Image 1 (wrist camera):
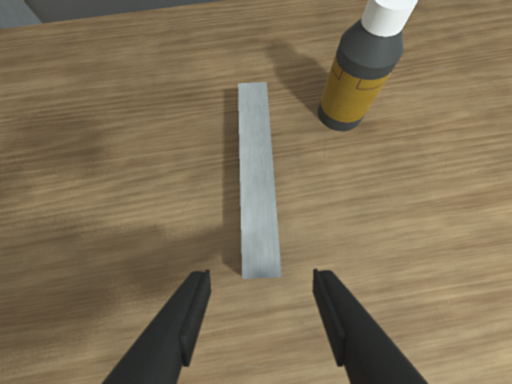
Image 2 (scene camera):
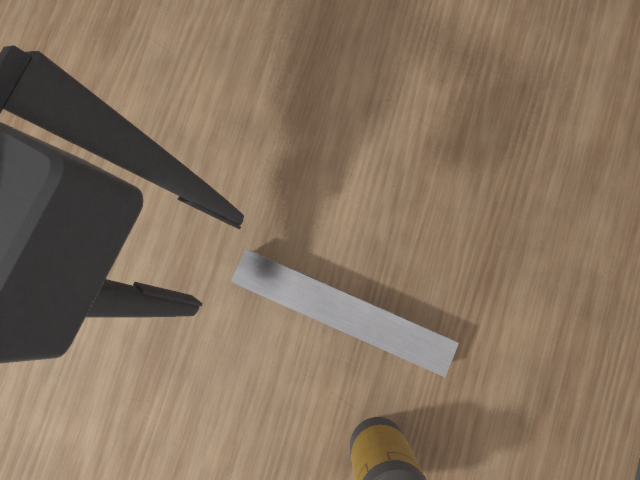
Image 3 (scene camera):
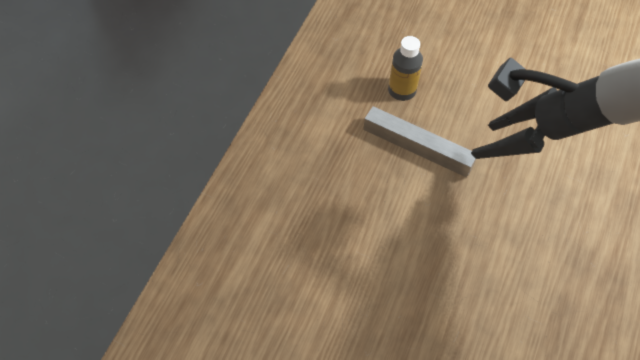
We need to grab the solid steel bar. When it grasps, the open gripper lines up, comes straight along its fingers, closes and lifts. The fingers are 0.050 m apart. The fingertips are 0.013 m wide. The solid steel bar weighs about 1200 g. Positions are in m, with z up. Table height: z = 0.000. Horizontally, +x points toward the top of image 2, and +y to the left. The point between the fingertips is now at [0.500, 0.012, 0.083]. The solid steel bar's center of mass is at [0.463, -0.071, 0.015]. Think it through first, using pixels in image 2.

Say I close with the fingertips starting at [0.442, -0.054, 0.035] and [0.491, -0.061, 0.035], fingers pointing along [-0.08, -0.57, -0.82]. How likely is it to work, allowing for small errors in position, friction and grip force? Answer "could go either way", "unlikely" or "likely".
Open fingertips: [321, 341] and [331, 275]
Their height above the table: 0.035 m
Way in: clear.
Between the pads: nothing. They close 0.002 m short of it.
Answer: unlikely
